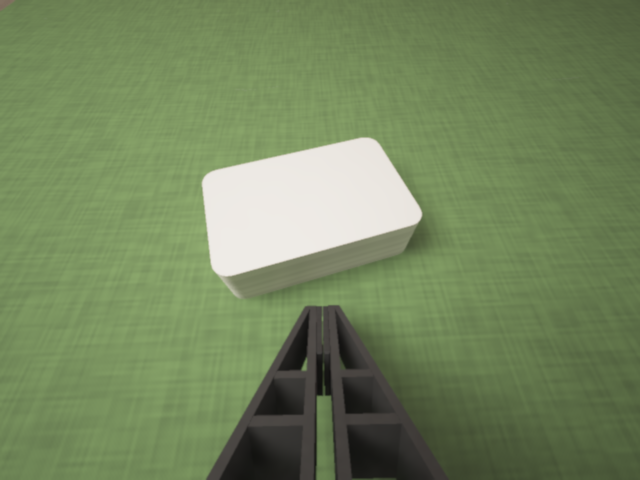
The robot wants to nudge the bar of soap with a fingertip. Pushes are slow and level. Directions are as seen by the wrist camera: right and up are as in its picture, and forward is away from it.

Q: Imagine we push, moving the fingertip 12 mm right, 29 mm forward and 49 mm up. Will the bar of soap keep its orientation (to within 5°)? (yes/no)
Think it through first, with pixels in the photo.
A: The push goes from (322, 324) to (348, 195).
In the photo, it goes mostly up.
The center of mass is at (308, 213).
The push's line passes right of the center of mass.
Pushing up, right of the center of mass, turns it counterclockwise.
Answer: no

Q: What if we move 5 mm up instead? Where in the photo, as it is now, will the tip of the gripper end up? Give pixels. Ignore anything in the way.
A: (322, 310)
